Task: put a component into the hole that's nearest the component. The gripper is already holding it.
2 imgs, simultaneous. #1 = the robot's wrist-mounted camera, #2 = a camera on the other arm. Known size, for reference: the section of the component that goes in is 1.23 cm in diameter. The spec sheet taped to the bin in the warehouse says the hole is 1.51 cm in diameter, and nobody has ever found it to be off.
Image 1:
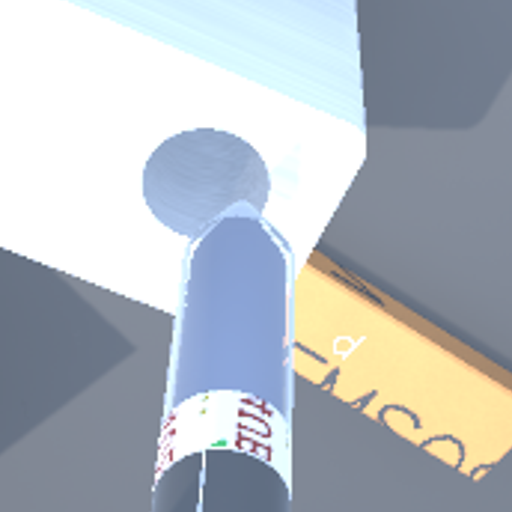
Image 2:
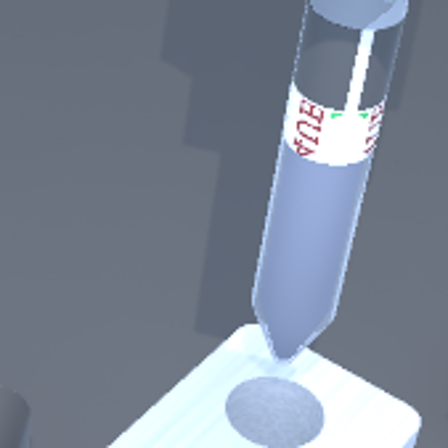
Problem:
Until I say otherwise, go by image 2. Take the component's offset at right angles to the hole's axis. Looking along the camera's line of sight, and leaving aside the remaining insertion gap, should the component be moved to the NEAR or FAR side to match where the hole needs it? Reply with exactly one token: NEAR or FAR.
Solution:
NEAR
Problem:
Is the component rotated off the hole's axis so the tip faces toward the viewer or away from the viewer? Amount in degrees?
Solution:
Away, 1°
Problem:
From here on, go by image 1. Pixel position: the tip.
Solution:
(242, 212)
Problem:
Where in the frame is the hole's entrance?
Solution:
(205, 185)
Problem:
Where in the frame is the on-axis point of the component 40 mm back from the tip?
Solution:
(227, 428)
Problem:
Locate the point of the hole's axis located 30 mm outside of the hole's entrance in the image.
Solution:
(195, 330)
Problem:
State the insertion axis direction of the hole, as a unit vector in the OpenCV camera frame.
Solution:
[0.01, -0.54, 0.84]
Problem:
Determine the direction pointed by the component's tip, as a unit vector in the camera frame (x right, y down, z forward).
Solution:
[0.03, -0.54, 0.84]
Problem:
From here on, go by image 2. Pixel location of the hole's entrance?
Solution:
(275, 412)
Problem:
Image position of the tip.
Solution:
(282, 357)
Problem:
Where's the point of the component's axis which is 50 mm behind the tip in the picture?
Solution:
(339, 88)
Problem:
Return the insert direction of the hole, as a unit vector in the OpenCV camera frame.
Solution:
[-0.10, 0.75, 0.65]
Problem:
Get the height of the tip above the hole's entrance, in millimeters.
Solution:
7 mm
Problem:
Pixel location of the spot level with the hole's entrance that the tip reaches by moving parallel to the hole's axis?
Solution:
(275, 391)
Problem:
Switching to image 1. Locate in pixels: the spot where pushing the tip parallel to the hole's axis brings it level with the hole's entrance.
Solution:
(243, 181)
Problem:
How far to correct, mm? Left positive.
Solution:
4 mm
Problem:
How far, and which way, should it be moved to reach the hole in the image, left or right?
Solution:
4 mm left
